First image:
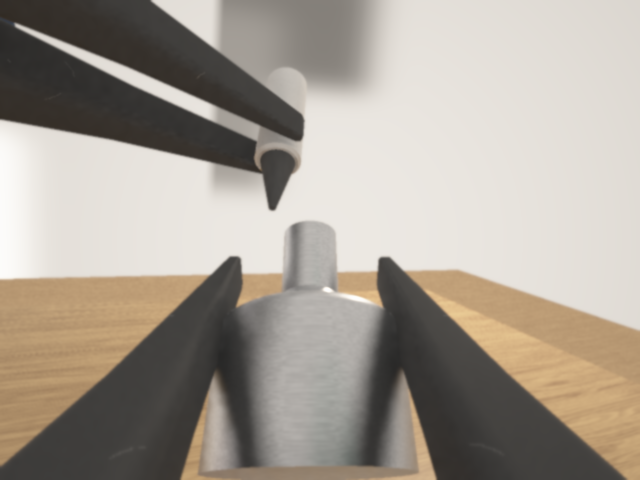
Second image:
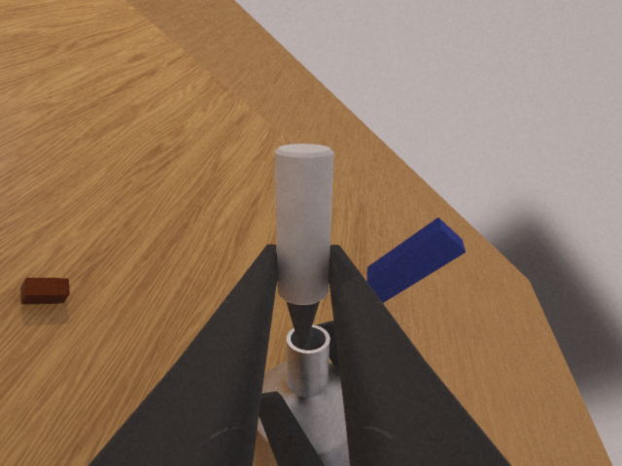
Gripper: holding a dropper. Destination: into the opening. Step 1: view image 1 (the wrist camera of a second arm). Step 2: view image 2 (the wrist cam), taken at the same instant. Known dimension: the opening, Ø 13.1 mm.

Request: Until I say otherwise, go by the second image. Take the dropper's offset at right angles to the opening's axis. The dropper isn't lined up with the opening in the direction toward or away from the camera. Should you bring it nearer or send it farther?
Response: Farther

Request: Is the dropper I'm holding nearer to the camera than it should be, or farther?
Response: It's nearer than it should be.

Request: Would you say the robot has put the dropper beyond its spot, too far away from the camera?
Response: No

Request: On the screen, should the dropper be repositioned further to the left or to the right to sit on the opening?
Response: It should be repositioned further to the right.

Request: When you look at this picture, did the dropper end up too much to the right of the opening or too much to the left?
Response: left

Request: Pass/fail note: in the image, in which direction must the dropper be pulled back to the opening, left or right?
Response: Right

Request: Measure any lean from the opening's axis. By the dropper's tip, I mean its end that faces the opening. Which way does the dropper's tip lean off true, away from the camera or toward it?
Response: Toward

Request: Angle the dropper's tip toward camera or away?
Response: away

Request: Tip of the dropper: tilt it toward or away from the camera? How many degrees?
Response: Away, 2°
